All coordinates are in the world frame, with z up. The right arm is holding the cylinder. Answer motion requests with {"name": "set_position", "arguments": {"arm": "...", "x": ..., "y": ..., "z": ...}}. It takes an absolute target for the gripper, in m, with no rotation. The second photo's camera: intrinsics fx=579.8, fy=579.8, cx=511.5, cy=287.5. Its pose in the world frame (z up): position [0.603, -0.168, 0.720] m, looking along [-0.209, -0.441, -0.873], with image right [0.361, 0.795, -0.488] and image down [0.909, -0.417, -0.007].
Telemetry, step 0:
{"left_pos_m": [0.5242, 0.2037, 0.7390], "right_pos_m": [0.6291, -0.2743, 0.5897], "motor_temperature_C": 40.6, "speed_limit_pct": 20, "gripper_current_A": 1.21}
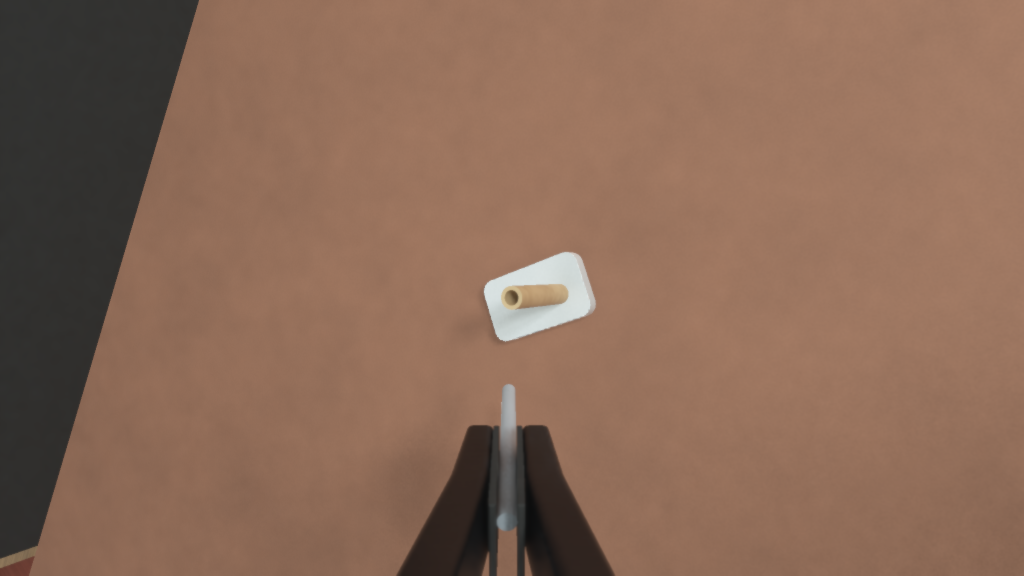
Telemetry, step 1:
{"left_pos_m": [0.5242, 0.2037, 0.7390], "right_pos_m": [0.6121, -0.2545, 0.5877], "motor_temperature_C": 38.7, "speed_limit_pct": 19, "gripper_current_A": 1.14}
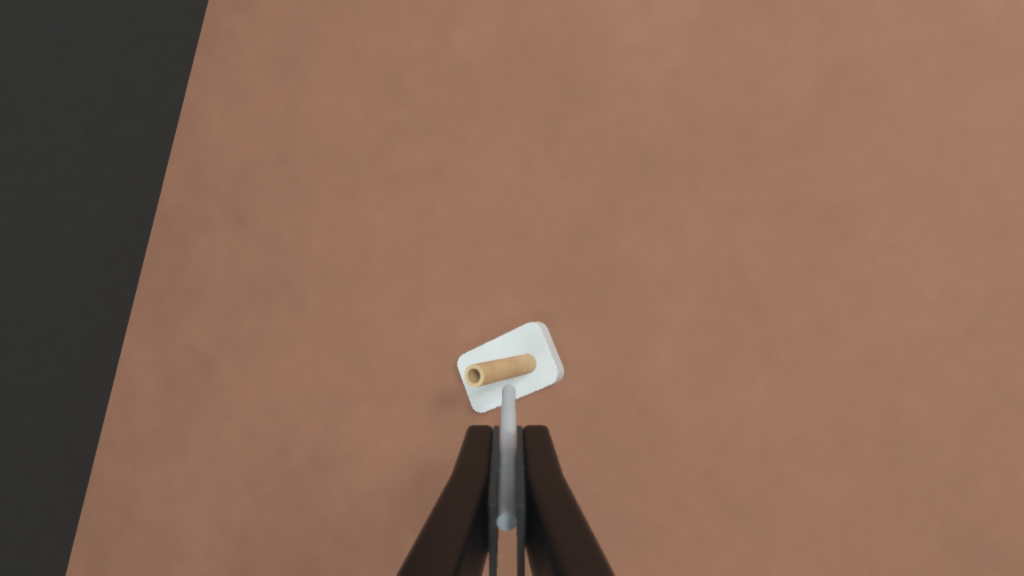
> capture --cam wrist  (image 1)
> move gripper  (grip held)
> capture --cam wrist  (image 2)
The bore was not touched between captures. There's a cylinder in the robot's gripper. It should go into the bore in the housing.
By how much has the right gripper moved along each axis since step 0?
[-0.0170, 0.0198, -0.0020]
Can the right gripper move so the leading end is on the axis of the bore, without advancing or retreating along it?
{"name": "set_position", "arguments": {"arm": "right", "x": 0.6027, "y": -0.2663, "z": 0.5877}}
